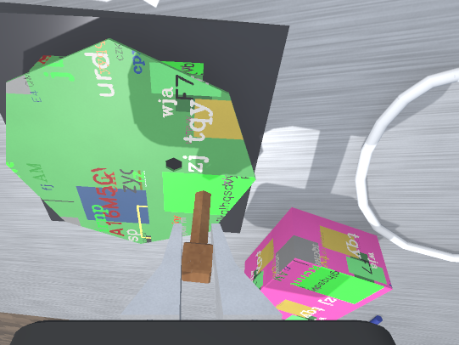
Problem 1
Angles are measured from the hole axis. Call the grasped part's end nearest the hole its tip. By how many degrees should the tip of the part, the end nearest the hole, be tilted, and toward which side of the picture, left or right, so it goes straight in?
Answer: 2° to the left
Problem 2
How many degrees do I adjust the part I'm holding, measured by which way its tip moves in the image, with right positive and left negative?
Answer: -2°
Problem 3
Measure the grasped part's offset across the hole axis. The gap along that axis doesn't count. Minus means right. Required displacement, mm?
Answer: 18.4 mm
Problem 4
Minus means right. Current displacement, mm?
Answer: -18.4 mm
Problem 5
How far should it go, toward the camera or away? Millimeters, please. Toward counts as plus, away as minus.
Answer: +9.5 mm
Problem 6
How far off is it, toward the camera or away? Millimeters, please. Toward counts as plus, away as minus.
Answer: -9.5 mm
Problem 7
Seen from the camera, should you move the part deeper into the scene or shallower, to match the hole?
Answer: Shallower
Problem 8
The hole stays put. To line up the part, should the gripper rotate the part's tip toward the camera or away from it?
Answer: Rotate the tip 7° away from the camera.
